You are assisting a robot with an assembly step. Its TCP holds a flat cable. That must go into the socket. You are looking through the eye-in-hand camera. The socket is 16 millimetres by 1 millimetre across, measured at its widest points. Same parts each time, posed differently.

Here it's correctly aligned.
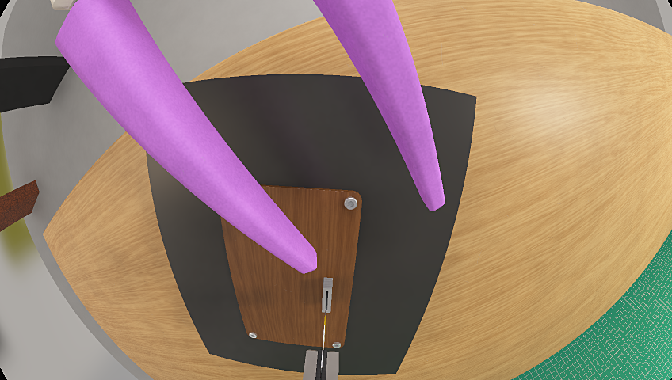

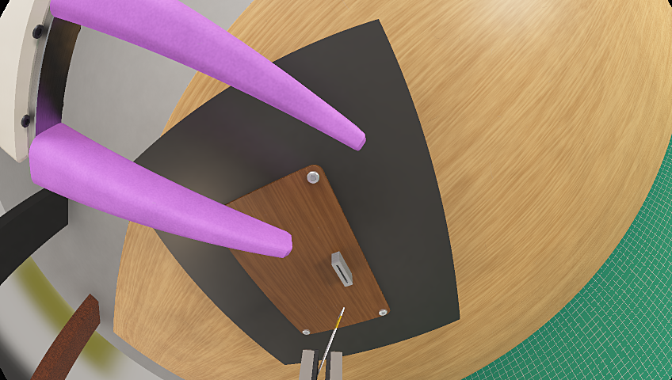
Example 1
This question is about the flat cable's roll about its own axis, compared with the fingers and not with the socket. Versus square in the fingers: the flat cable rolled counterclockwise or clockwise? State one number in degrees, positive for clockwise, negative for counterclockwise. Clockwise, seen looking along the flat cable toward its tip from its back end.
3
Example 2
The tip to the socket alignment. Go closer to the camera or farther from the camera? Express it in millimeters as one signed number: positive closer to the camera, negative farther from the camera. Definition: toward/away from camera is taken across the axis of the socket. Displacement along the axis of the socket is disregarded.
-2.4
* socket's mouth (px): x=342, y=274
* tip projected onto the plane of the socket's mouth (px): x=340, y=271
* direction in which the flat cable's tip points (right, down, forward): [0.33, -0.72, 0.61]
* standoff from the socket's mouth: 28.1 mm

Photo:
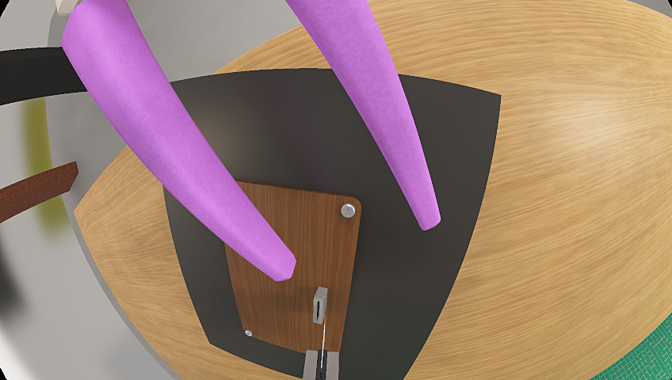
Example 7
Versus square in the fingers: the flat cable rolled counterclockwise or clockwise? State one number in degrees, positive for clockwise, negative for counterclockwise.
0
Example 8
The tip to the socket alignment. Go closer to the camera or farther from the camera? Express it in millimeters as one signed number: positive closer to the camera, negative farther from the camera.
0.4
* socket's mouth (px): x=317, y=311
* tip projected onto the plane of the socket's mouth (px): x=326, y=315
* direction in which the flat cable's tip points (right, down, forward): [0.01, -0.33, 0.94]
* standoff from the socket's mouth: 3.1 mm

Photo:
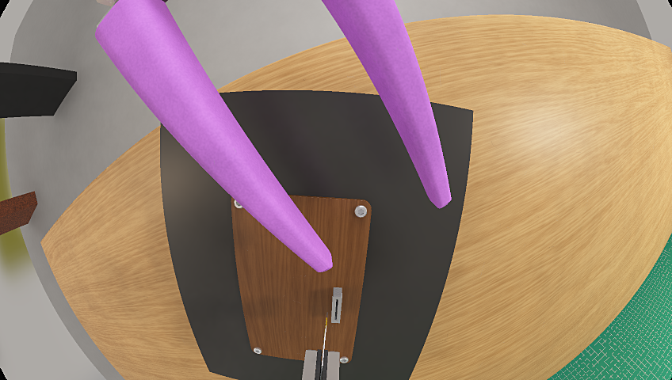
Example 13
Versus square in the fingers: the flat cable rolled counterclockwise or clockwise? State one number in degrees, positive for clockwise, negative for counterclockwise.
3
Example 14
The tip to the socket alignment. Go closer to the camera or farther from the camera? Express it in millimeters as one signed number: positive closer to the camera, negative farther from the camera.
-0.2
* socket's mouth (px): x=336, y=310
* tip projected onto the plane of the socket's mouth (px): x=327, y=309
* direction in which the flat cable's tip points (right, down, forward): [0.02, -0.23, 0.97]
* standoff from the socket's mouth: 11.0 mm

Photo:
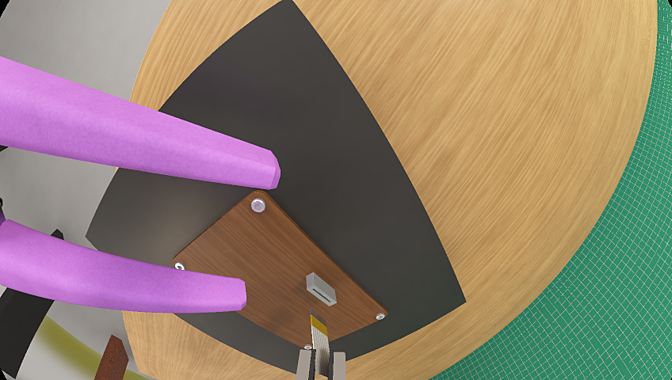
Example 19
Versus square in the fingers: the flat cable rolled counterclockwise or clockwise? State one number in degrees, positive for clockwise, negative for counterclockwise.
-29
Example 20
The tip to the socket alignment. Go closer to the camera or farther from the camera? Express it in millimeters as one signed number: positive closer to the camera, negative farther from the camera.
4.1
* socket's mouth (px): x=322, y=296
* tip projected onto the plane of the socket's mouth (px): x=316, y=301
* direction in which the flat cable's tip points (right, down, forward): [-0.14, -0.48, 0.87]
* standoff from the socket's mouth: 8.8 mm

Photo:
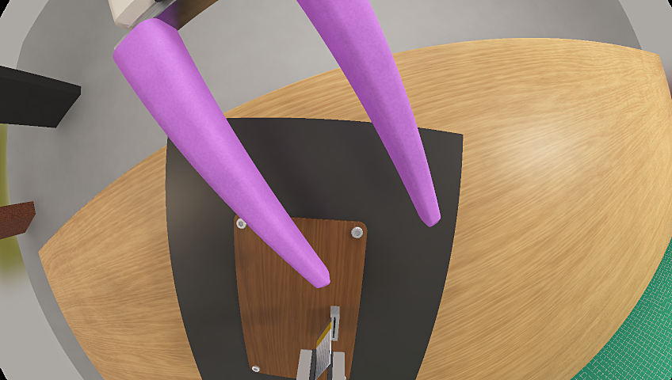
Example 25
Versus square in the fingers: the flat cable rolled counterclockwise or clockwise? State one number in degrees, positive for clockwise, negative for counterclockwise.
25
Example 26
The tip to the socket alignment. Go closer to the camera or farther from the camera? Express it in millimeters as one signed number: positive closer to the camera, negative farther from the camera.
-7.3
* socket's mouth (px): x=334, y=328
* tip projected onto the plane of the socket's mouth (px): x=325, y=317
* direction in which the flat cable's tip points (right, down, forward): [-0.01, -0.09, 1.00]
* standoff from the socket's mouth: 8.9 mm

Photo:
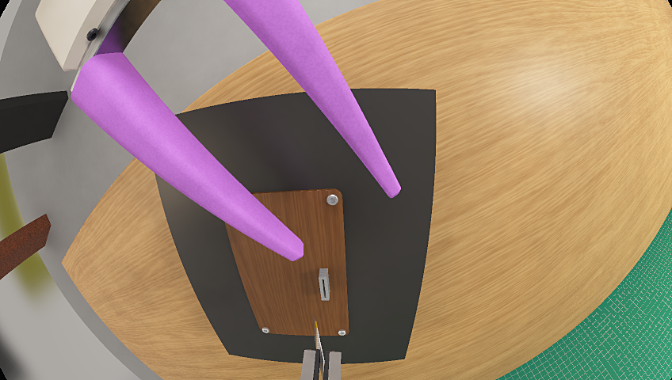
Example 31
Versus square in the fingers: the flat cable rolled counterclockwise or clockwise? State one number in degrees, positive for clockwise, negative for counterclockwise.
-1
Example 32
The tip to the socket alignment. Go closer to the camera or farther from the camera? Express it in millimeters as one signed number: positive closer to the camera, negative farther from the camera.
1.1
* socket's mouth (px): x=324, y=289
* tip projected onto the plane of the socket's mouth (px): x=319, y=290
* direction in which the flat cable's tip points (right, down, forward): [-0.19, -0.06, 0.98]
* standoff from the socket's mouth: 31.8 mm

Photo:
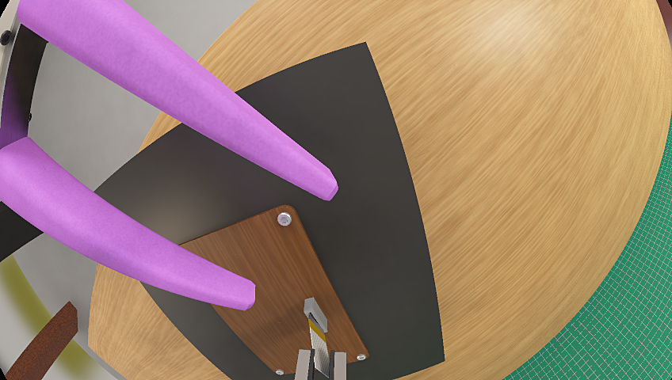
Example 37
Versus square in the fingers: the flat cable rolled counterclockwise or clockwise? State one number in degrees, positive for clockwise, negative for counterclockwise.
-31
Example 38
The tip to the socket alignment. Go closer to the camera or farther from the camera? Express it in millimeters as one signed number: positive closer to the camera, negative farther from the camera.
-0.2
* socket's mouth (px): x=316, y=322
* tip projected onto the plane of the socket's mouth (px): x=316, y=322
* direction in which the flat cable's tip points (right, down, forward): [-0.18, -0.24, 0.95]
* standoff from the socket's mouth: 0.2 mm
